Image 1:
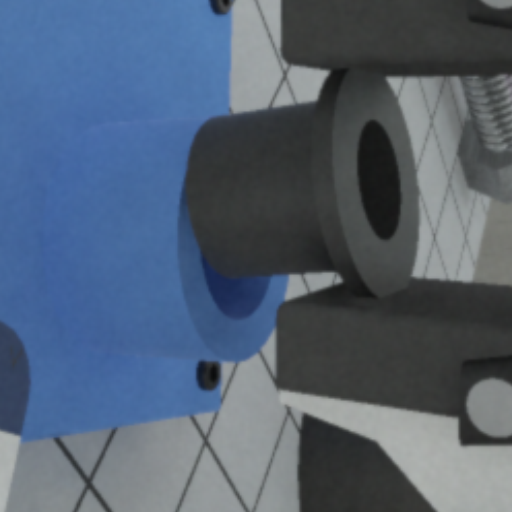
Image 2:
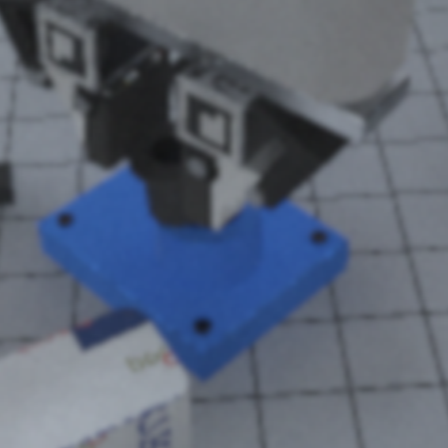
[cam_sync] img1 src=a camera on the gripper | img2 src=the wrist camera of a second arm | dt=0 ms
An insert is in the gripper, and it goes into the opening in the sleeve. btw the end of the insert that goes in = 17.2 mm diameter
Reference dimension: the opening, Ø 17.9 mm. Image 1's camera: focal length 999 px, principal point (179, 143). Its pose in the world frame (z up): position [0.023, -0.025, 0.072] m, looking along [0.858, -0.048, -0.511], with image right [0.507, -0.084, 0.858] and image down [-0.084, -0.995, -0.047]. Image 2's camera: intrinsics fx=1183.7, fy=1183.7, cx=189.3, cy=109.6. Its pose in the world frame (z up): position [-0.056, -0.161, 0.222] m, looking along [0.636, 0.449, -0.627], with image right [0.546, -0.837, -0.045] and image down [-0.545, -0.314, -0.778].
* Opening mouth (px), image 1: (240, 237)
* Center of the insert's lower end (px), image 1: (228, 196)
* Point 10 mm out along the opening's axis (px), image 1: (325, 237)
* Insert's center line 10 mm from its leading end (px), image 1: (315, 187)
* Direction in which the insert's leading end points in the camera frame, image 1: [-0.85, 0.12, 0.51]
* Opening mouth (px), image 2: (207, 204)
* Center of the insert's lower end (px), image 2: (182, 203)
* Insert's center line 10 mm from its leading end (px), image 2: (177, 172)
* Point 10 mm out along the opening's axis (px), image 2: (205, 174)
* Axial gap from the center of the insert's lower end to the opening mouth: 0.8 mm
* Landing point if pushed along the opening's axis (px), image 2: (182, 205)
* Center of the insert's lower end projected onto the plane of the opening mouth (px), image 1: (221, 196)
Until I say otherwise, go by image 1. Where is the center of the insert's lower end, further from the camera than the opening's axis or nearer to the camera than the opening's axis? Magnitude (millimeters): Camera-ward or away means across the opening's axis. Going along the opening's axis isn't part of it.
4.3 mm nearer
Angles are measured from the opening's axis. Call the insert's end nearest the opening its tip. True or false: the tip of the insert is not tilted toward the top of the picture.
True
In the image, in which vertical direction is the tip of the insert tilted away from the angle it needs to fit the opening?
Down
